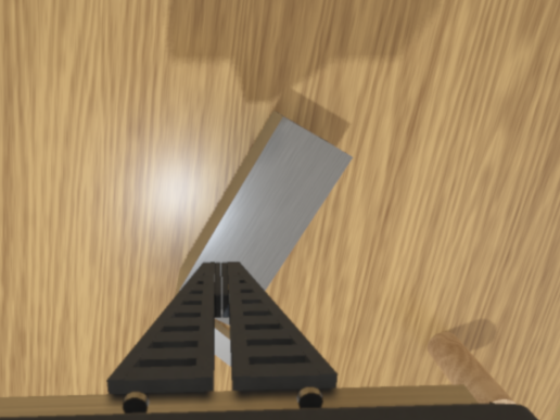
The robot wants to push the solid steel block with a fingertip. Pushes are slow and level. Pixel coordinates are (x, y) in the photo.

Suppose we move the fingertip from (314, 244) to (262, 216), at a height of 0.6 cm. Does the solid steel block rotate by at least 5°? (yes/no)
no
